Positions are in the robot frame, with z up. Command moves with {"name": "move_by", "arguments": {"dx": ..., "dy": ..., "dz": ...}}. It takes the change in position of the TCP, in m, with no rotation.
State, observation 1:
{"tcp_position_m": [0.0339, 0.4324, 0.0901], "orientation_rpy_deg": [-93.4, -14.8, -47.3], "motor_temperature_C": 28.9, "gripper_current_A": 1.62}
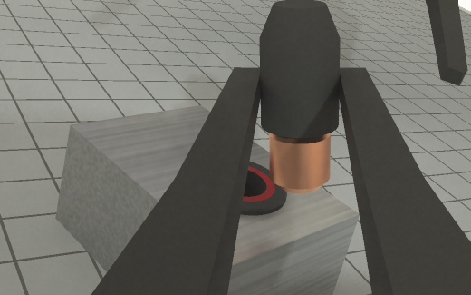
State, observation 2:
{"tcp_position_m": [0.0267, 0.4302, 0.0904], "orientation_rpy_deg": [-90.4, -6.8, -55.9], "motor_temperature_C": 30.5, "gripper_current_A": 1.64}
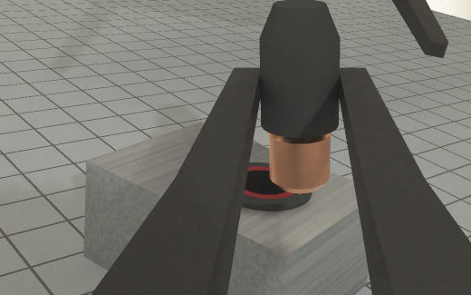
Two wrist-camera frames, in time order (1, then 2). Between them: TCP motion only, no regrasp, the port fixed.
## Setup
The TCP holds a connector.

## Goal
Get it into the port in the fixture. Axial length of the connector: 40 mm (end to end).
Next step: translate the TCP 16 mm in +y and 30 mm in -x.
{"name": "move_by", "arguments": {"dx": -0.0300, "dy": 0.0160, "dz": 0.0000}}
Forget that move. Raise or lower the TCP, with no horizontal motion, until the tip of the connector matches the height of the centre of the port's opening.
{"name": "move_by", "arguments": {"dx": 0.0000, "dy": 0.0000, "dz": -0.0080}}
